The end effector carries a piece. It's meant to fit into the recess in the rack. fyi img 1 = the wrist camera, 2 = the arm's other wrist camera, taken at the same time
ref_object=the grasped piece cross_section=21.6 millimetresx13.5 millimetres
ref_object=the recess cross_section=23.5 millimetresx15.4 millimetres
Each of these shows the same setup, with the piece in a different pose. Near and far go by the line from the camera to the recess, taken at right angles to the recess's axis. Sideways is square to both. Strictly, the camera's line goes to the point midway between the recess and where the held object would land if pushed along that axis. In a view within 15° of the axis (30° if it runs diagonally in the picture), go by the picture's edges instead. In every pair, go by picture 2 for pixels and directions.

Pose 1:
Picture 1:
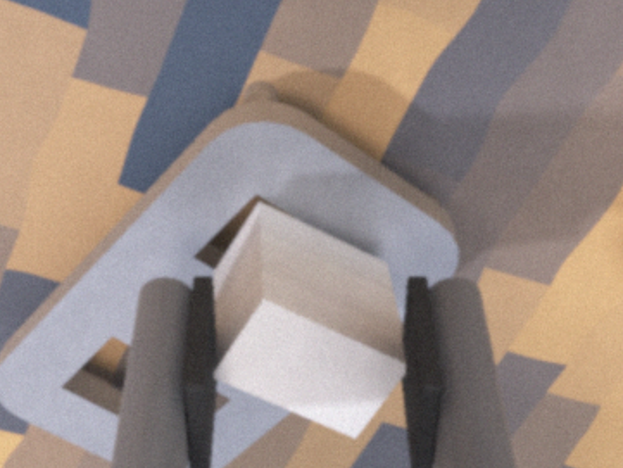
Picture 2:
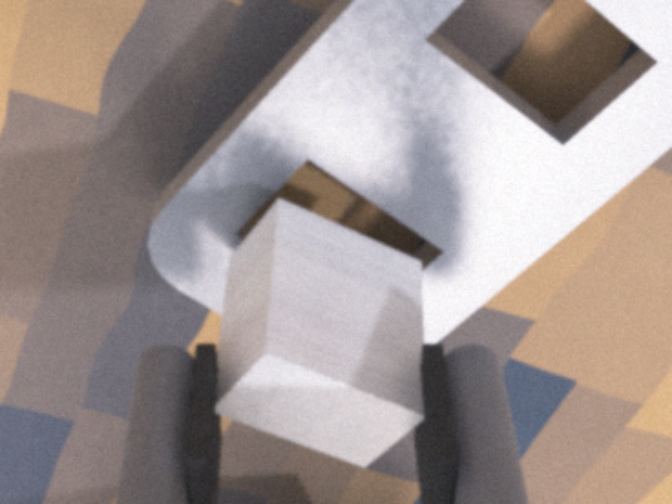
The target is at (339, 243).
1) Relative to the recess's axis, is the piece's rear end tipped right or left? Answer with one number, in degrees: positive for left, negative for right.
3
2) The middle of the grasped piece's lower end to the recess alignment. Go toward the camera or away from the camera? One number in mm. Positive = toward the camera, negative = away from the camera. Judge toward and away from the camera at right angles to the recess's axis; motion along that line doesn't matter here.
1.2
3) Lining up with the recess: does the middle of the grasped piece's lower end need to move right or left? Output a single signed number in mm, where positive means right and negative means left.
2.1
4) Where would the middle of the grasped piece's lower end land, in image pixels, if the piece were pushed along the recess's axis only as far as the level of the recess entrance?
(324, 250)
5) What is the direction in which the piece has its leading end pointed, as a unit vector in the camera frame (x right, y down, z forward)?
[0.05, -0.72, 0.69]
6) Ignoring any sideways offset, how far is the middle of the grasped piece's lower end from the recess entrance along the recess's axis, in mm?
2.0 mm

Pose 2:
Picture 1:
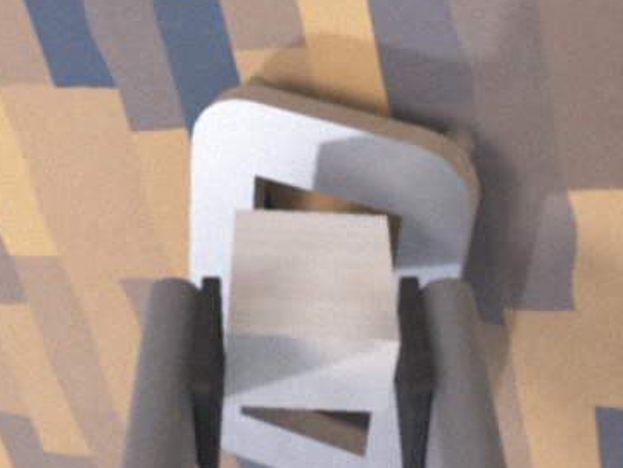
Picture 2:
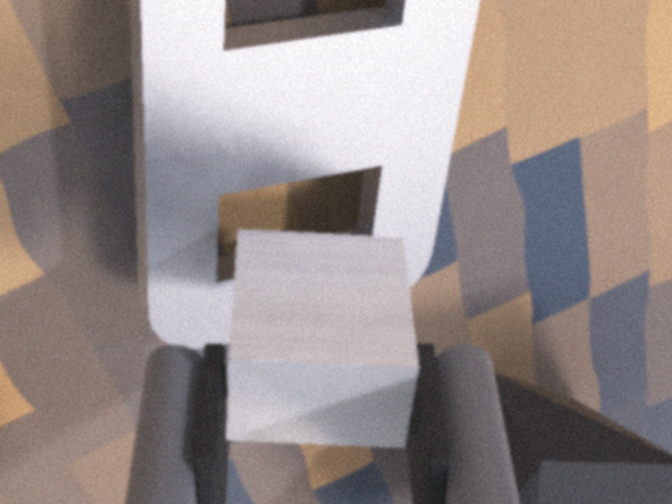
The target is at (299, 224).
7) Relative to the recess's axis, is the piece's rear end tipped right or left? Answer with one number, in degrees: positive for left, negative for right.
18
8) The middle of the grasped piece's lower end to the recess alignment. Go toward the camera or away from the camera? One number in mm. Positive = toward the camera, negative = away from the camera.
2.5
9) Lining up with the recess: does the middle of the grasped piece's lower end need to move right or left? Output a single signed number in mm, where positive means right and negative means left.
1.3
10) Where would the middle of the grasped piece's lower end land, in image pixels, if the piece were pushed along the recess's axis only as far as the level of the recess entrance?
(297, 239)
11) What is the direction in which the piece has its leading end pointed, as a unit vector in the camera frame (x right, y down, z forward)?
[0.00, -0.60, 0.80]
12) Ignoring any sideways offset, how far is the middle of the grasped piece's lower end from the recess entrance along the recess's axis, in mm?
7.2 mm

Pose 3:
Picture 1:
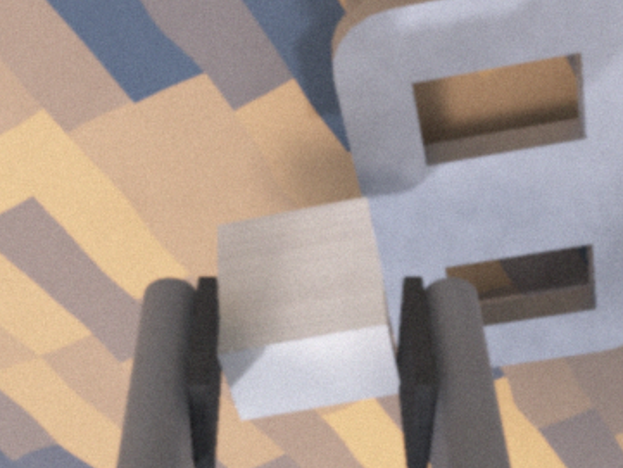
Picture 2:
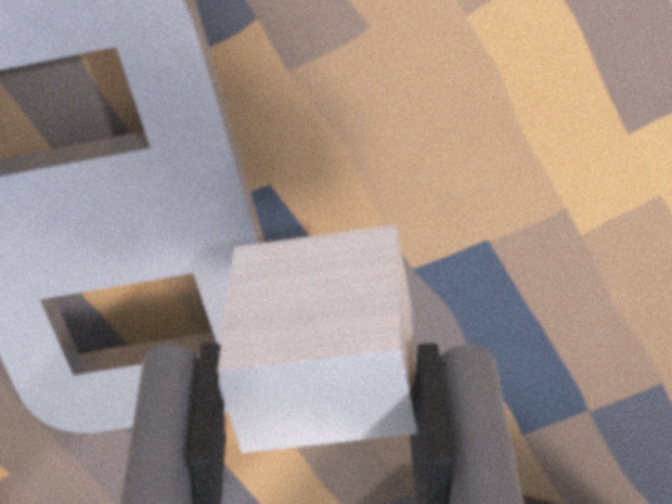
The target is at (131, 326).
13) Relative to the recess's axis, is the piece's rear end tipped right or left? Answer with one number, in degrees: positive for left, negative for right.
2
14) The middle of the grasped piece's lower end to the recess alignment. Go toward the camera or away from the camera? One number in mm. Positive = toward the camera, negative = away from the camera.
-20.1
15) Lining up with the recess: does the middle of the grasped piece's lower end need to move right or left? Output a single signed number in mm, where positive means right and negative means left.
-26.4
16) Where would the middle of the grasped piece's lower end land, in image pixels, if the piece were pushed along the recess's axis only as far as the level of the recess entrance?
(323, 235)
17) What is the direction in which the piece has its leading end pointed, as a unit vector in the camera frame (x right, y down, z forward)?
[0.05, -0.57, 0.82]
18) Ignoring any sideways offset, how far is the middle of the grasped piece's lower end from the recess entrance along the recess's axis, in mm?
9.5 mm

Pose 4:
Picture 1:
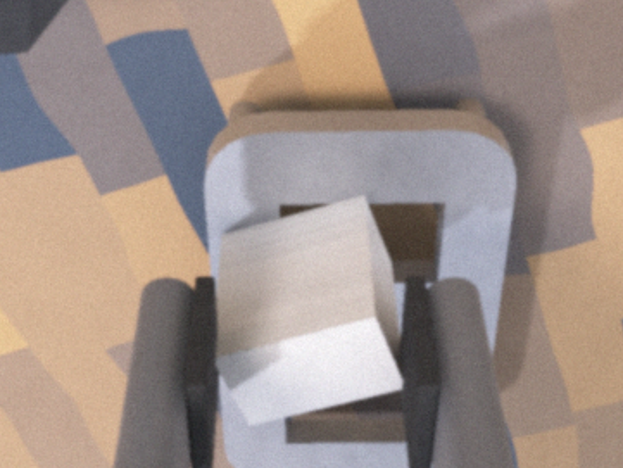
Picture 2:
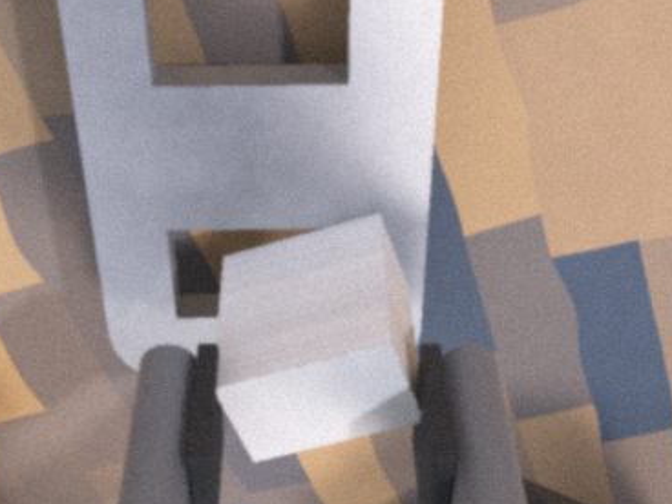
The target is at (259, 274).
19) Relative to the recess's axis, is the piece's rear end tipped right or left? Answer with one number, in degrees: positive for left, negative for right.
0
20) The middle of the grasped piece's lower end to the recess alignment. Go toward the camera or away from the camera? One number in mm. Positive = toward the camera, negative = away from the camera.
-0.7
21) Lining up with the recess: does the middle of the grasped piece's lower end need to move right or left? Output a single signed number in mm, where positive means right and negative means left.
-7.8
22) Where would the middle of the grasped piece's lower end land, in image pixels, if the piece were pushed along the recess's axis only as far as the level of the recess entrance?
(317, 271)
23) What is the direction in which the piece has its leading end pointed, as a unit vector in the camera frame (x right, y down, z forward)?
[0.00, -0.60, 0.80]
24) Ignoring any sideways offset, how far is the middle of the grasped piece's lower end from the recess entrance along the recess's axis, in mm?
0.2 mm

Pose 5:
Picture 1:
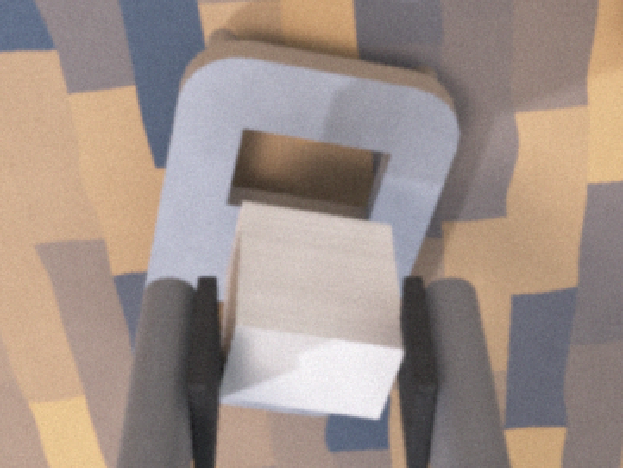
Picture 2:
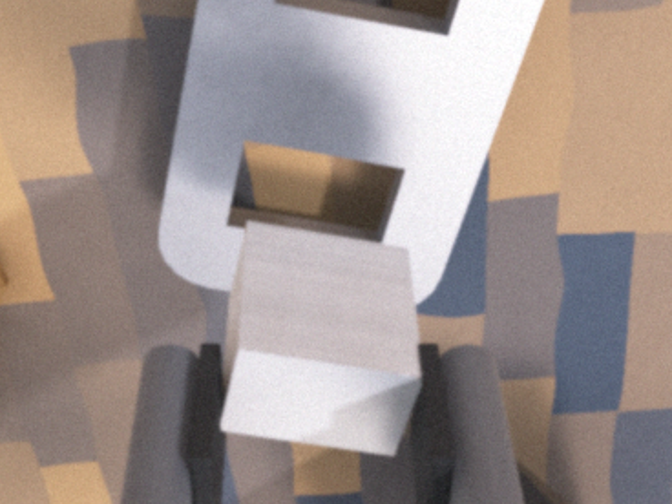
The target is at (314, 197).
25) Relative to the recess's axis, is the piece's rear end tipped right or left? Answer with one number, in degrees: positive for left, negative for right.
0
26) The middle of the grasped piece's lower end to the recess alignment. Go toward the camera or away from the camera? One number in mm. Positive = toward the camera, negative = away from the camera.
0.4
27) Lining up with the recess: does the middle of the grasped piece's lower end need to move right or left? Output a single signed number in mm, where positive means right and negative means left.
-0.2
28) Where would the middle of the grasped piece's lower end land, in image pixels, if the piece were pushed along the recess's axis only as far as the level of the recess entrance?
(315, 200)
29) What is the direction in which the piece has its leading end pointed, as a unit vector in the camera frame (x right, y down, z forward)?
[0.00, -0.59, 0.80]
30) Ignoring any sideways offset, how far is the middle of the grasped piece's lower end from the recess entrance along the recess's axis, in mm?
16.9 mm
